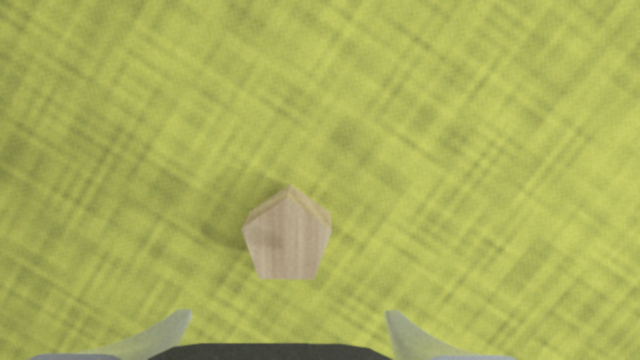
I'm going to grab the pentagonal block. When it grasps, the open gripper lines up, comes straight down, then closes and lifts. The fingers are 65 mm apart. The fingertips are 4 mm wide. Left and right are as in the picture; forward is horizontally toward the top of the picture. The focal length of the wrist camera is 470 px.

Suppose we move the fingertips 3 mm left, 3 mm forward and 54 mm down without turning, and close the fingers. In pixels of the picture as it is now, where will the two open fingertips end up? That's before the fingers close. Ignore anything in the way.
[216, 247] and [361, 248]

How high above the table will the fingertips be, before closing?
9 mm

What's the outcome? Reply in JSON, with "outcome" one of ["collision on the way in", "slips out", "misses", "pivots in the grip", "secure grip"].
{"outcome": "secure grip"}

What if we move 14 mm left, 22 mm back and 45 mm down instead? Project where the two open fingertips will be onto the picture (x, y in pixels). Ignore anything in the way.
[189, 307] and [336, 307]

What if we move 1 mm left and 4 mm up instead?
[186, 319] and [383, 320]

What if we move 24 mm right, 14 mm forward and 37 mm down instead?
[273, 236] and [432, 237]
